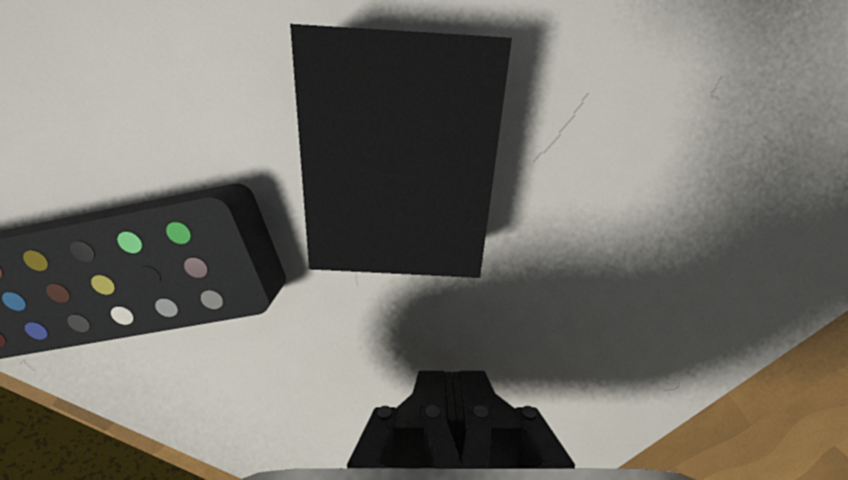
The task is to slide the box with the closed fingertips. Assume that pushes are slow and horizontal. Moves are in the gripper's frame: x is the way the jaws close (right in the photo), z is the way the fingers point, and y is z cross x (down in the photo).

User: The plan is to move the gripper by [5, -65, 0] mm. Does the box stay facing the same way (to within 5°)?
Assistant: No.

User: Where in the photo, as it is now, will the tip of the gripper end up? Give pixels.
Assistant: [472, 233]

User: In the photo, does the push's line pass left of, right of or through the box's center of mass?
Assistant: Right of it

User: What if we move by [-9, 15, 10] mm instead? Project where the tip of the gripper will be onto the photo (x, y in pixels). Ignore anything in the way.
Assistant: [426, 399]

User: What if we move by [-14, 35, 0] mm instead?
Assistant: [413, 455]
